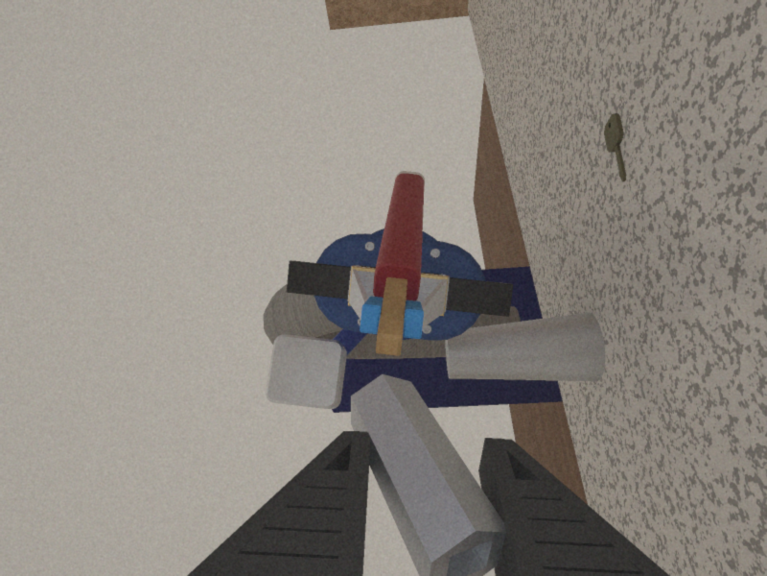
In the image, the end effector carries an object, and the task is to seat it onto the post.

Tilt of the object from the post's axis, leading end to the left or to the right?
Left
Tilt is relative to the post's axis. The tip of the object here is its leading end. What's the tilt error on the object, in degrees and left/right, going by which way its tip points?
27° left
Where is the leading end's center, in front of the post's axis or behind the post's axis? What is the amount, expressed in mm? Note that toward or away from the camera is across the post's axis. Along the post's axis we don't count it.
6 mm in front
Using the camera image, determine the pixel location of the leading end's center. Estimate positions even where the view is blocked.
(380, 401)
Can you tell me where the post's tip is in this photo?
(388, 346)
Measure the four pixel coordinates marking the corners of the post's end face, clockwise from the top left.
(378, 336), (400, 339), (398, 356), (377, 354)
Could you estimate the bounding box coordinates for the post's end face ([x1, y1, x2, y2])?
[377, 336, 400, 356]
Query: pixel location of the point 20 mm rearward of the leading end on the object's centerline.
(425, 483)
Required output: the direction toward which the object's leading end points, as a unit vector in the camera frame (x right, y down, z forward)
[-0.37, -0.48, 0.80]
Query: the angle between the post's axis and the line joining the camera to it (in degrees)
36
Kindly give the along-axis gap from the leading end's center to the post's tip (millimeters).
26
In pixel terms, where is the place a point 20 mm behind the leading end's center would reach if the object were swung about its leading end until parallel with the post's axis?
(368, 487)
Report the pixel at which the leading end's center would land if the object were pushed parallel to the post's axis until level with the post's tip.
(390, 327)
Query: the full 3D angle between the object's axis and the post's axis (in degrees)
27
